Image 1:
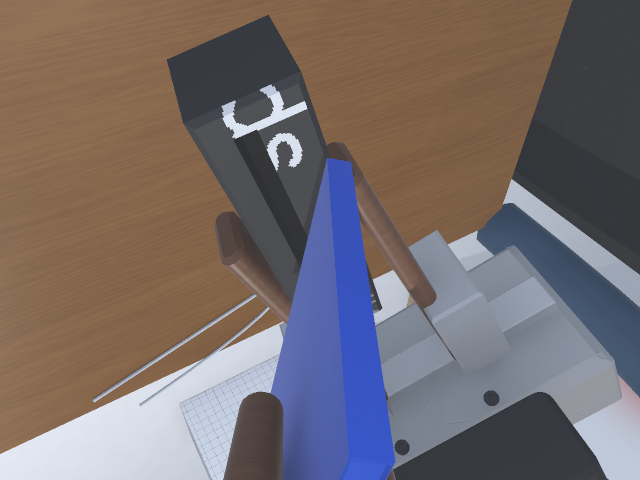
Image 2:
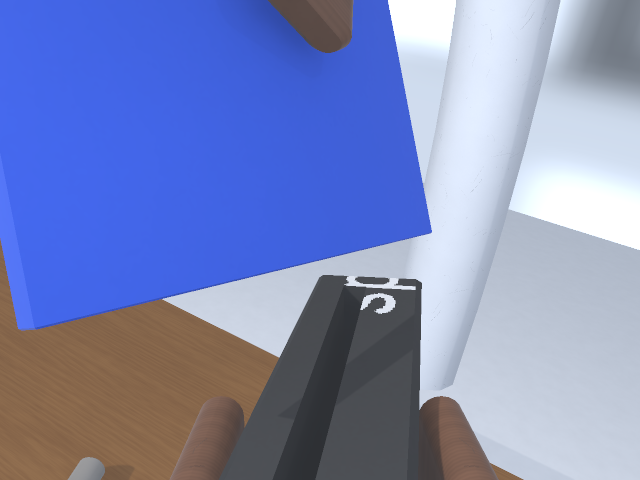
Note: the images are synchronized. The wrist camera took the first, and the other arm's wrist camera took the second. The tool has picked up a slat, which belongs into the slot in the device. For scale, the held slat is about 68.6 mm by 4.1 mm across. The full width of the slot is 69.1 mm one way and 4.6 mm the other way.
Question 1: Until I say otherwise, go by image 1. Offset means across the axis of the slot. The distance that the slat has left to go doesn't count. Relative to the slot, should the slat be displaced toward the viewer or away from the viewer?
Away from the viewer

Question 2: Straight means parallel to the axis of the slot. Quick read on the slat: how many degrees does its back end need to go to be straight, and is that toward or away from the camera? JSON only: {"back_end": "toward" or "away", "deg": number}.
{"back_end": "away", "deg": 15}

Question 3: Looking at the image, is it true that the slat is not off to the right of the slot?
Yes

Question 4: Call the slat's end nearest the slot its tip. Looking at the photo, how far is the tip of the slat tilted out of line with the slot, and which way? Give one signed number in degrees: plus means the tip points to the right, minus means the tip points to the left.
14°

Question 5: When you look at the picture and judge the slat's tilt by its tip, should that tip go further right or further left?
The tip should go further left.

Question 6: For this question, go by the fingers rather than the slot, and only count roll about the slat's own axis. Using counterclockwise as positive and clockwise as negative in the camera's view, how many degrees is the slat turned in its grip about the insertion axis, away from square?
-10°

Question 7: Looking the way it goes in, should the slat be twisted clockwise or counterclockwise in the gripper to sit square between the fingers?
It should be twisted counterclockwise in the gripper.

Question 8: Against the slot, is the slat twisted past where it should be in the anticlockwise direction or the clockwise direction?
clockwise

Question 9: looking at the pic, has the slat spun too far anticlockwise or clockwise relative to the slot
clockwise

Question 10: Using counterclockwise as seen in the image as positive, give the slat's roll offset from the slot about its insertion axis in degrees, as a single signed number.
-29
